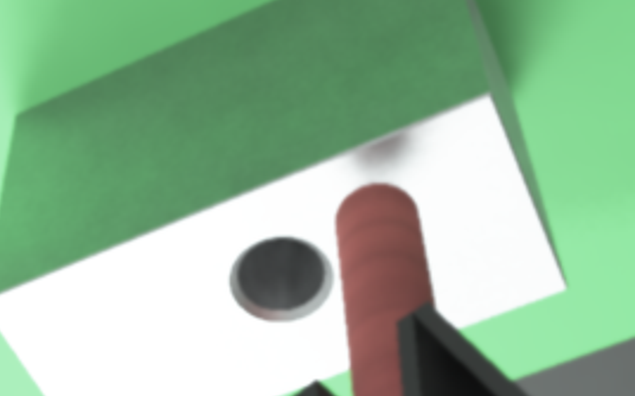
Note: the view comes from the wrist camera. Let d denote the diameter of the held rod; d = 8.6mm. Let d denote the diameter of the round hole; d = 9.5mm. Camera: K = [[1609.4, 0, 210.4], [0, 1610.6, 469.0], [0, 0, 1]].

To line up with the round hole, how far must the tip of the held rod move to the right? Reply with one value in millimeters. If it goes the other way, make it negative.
-10

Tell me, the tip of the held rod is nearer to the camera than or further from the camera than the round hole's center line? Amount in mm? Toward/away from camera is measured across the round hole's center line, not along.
Nearer, 10 mm

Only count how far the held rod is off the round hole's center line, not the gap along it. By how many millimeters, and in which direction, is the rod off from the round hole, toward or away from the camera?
10 mm toward the camera
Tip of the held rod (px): (376, 220)
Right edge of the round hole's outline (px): (325, 275)
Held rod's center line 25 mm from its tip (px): (399, 375)
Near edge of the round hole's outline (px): (276, 243)
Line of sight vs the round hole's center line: 34°
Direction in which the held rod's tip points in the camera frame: [0.00, -0.66, 0.75]

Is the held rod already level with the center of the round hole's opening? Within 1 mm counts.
No
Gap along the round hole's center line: 6 mm
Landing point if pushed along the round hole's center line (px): (372, 187)
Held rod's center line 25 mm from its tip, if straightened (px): (399, 375)
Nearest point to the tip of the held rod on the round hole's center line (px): (283, 314)
